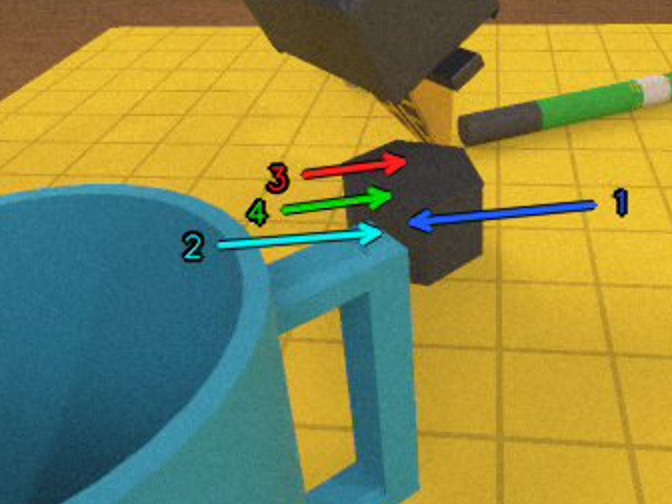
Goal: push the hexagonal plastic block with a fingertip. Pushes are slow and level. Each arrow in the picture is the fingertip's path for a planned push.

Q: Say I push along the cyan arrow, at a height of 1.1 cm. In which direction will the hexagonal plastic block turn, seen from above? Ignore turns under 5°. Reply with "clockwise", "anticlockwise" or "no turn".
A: anticlockwise
